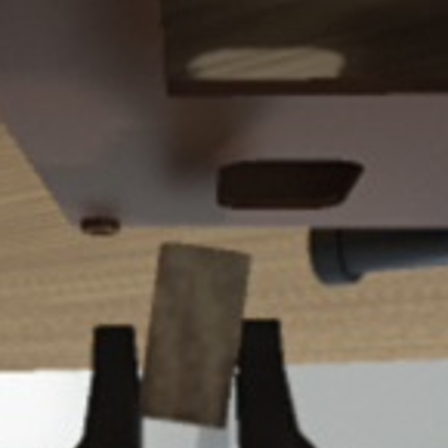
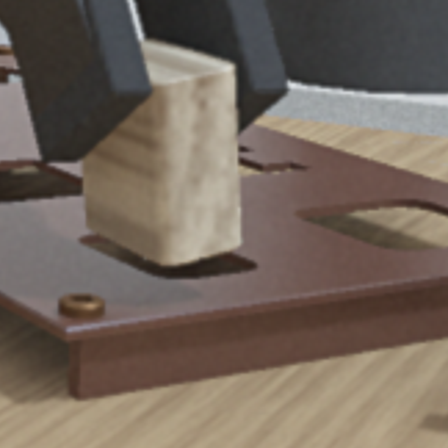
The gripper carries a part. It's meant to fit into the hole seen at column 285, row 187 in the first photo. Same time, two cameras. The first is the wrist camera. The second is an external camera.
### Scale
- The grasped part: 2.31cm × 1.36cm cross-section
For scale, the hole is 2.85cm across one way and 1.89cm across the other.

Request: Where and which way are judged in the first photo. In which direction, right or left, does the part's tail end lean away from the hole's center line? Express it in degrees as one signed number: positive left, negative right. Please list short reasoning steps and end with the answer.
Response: Leading end at (205, 258)
20 mm back along its center line: (186, 387)
If it were straight, that would be at (203, 388)
The difference has a component of 17.3 px left
At about 6.33 px/mm, that's 17.3 / 6.33 = 2.7 mm
Its tail end leans asin(2.7 / 20) = 8° that way, so its leading end points right
Final answer: +8

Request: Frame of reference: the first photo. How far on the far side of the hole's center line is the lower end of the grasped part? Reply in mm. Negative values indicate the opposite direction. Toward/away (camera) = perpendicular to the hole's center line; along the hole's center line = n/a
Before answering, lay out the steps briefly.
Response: The first photo: leading end at (205, 258), hole at (285, 187)
The second photo: leading end at (162, 236), hole at (166, 252)
Let g be the gap along the axis, d the offset away from the first photo's camera, and s the offset to the right in the first photo
s ≈ -11.5 mm
In the first photo it looks 10.1 mm out along the axis: 0.97 g + 0.23 d + 0.01 s = 10.1
In the second photo it looks -0.7 mm across the axis (right is positive): 0.59 d + 0.8 s = -0.7
Solving: g = 7.1 mm, d = 14.4 mm
Final answer: +14.4

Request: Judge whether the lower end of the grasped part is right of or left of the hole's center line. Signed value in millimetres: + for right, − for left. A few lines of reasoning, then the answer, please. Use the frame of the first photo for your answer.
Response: Leading end at (205, 258), hole at (285, 187)
Gap along the axis ≈ 7.1 mm
Pushed straight in, it lands at (205, 211)
Its miss has a component of 78.6 px left
Scale that way ≈ 6.85 px/mm
Offset = 78.6 / 6.85 = 11.5 mm
Final answer: -11.5

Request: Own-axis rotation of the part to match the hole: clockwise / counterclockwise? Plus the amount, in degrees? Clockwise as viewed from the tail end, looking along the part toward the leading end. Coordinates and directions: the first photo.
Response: Counterclockwise, 1°
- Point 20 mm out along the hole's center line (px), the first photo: (282, 334)
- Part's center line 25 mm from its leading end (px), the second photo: (151, 63)
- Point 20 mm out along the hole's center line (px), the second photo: (173, 122)
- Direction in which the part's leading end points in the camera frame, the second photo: [0.06, 0.93, 0.35]
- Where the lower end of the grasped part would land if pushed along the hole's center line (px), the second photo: (159, 285)

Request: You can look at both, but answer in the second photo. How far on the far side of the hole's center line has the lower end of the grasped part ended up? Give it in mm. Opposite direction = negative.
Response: -18.3

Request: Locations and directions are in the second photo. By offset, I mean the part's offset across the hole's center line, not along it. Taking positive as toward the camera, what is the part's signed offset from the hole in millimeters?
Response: +18.3 mm

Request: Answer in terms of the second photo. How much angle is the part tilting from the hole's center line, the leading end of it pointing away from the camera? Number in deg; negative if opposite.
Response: +5

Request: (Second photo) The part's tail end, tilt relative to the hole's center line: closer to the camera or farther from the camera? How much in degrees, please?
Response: Closer, 5°

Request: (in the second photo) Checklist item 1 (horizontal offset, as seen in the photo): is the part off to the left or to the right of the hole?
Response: Left

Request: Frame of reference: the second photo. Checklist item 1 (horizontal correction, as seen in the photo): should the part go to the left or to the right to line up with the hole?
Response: Right
